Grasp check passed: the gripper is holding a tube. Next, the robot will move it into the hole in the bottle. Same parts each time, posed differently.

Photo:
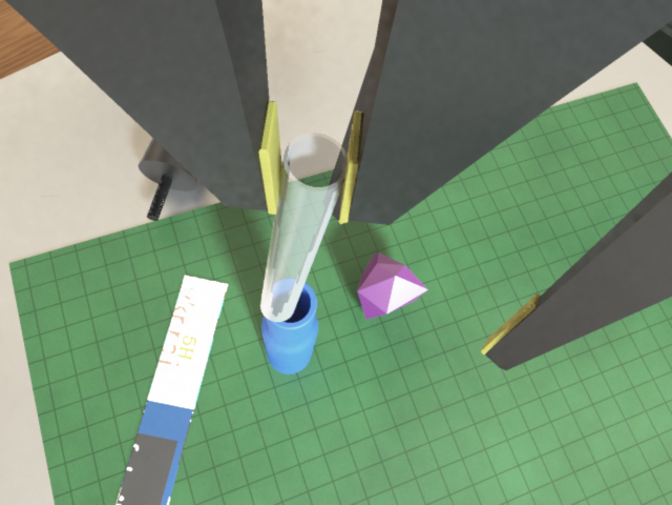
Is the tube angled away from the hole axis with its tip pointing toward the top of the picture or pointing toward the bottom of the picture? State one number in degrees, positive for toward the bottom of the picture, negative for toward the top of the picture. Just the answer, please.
2
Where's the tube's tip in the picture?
(277, 305)
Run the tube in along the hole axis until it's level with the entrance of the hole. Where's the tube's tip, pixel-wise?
(278, 322)

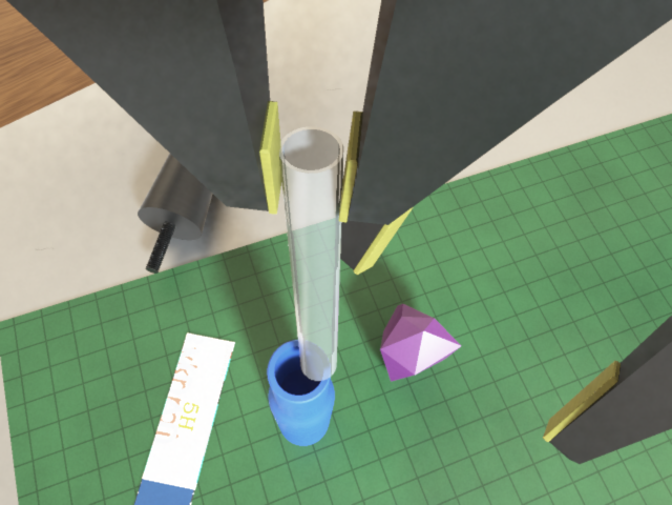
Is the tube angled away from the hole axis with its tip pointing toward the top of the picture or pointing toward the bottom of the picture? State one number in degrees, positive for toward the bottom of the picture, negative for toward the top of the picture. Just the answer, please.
10
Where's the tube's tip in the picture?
(318, 363)
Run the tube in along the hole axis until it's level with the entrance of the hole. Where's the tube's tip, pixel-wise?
(318, 364)

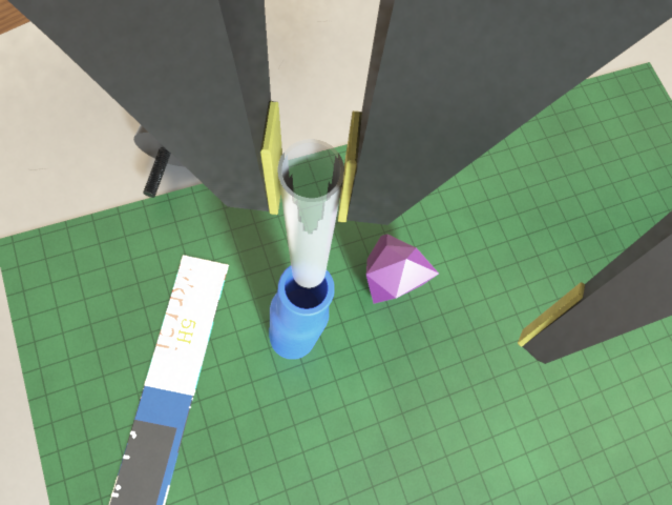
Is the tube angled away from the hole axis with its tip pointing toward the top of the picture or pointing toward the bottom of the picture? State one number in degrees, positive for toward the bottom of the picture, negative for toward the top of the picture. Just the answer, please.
-5
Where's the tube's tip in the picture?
(308, 270)
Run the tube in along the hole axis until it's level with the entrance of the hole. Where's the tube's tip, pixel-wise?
(306, 279)

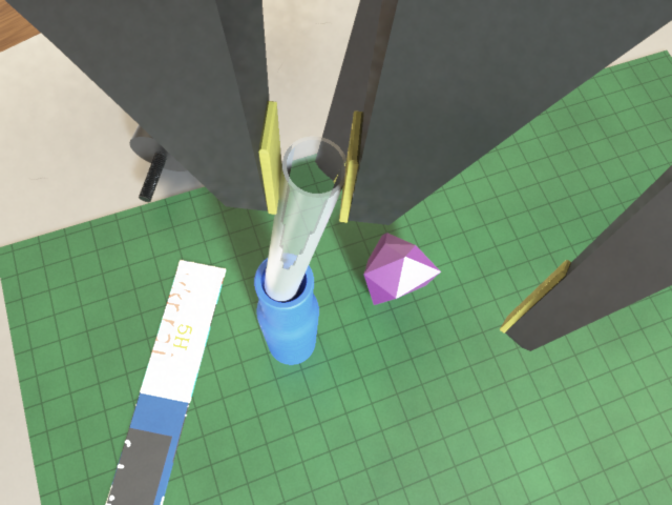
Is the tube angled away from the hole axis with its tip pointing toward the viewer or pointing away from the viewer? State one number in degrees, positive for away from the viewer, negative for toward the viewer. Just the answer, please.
4
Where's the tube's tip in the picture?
(281, 284)
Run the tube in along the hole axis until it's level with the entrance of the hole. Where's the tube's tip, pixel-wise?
(281, 286)

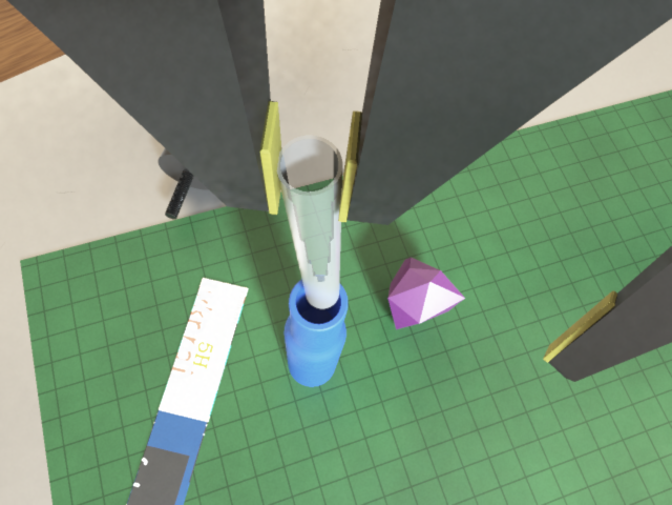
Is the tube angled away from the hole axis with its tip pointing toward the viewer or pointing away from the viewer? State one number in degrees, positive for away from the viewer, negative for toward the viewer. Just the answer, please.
4
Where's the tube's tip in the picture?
(322, 292)
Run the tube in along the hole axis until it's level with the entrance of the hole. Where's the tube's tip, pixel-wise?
(321, 295)

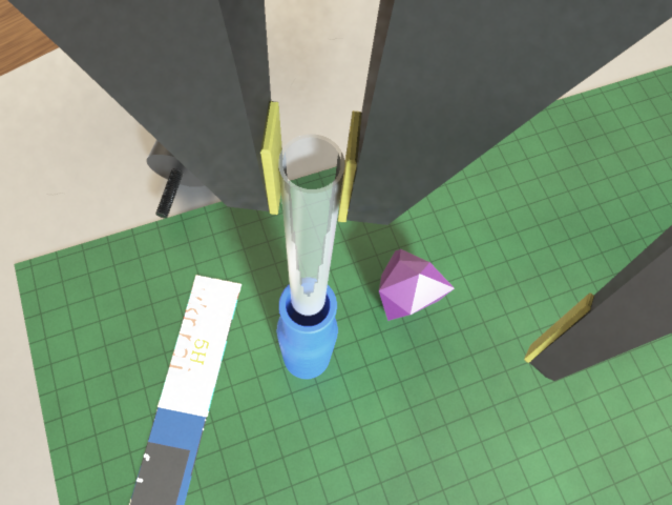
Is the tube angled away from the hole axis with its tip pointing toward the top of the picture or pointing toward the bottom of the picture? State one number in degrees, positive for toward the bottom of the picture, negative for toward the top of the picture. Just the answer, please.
0
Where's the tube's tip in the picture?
(308, 298)
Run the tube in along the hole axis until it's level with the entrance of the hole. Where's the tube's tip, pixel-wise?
(307, 304)

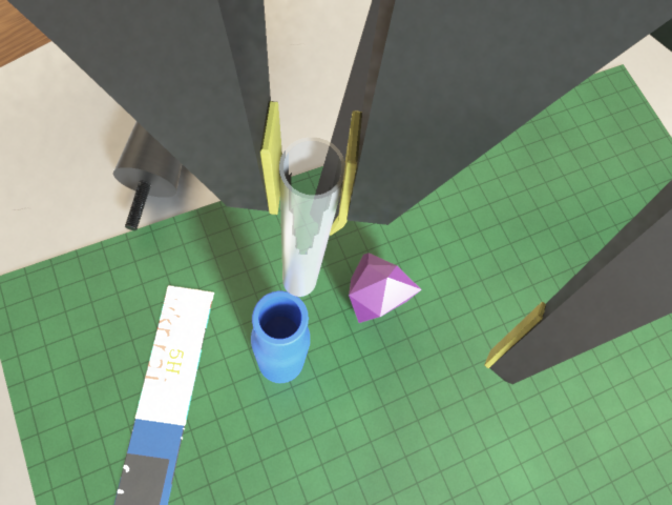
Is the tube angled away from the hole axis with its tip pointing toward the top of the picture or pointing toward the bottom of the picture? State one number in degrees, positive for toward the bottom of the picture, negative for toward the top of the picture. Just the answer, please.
-4
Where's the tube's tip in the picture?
(299, 279)
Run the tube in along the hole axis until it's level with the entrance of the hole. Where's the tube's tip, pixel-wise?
(298, 292)

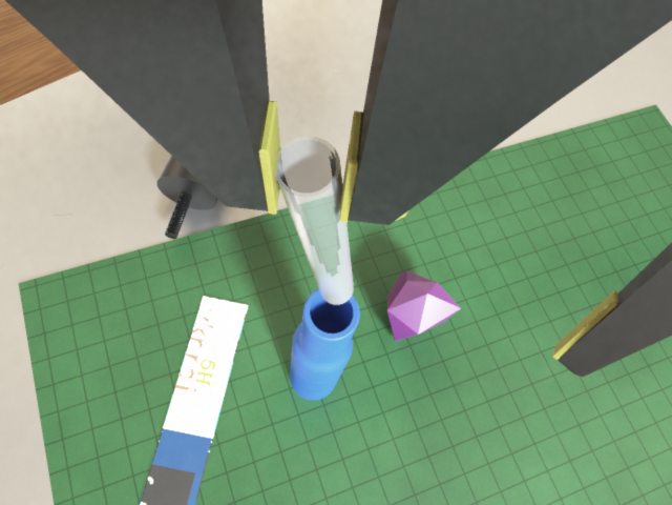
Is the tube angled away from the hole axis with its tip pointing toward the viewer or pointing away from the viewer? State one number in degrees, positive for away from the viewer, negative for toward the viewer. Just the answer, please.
9
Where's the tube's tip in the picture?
(336, 288)
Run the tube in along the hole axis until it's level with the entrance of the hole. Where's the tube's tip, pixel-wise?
(333, 301)
